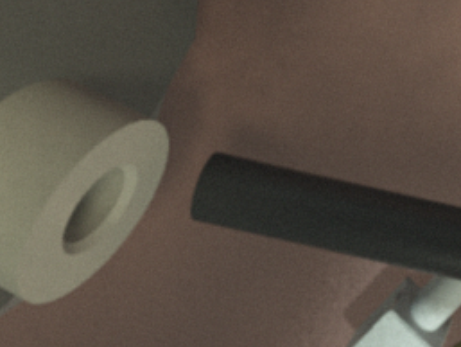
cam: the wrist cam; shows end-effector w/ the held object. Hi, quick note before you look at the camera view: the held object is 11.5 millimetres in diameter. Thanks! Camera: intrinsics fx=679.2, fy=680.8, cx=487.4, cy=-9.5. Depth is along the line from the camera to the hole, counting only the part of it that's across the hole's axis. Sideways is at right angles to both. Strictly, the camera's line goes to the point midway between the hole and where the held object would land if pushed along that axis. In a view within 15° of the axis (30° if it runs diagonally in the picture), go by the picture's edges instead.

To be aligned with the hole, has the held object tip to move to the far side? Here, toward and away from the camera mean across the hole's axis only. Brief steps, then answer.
Tip at (206, 185), hole at (101, 208)
Gap along the axis ≈ 7.0 mm
Pushed straight in, it lands at (171, 167)
Its miss has a component of 34.9 px to the far side
Scale that way ≈ 2.66 px/mm
Offset = 34.9 / 2.66 = 13.1 mm
Final answer: no
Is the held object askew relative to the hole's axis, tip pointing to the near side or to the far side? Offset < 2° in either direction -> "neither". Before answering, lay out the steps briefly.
If it were straight, the held object would be seen about 70° from end-on
It's seen about 73° from end-on
Its back end leans 73 - 70 = 3° to the far side, so its tip points to the near side
Final answer: near side
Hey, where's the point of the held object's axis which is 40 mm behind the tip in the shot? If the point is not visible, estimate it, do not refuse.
(436, 237)
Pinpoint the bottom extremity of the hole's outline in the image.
(74, 246)
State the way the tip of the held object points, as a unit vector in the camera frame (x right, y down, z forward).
[-0.97, -0.23, -0.02]
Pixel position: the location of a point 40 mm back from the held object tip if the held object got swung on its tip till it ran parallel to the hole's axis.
(418, 292)
